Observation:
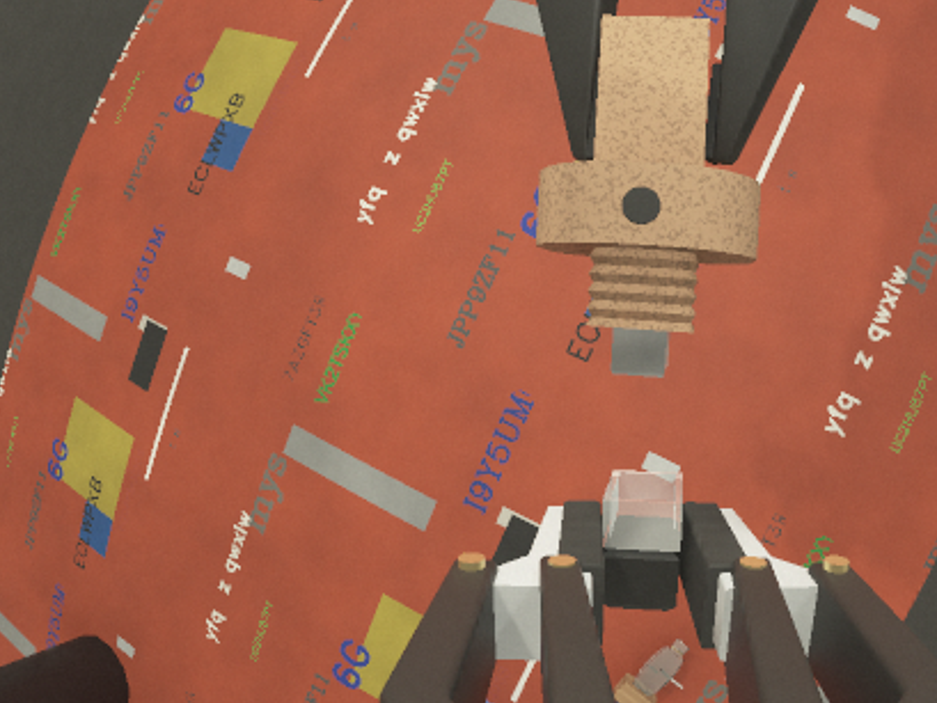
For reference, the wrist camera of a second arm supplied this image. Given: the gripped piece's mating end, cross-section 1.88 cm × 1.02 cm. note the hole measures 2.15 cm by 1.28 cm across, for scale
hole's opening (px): (645, 485)
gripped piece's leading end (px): (640, 371)
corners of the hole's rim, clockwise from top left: (619, 471), (675, 474), (675, 501), (610, 498)
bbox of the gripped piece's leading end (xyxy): [612, 365, 666, 377]
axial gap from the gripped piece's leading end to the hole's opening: 24.4 mm
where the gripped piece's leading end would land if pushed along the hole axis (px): (636, 487)
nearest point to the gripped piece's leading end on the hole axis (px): (649, 370)
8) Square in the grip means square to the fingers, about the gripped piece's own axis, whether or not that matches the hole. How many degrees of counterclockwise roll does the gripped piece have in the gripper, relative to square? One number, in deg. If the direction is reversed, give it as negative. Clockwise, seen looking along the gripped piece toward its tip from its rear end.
24.2
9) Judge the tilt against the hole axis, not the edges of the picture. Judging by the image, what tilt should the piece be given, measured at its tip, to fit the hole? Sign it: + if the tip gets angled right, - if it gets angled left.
2.1°
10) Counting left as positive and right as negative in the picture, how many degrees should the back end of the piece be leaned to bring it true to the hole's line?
2.1°
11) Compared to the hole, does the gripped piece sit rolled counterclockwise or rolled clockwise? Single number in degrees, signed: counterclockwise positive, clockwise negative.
-1.5
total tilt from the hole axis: 2.1°
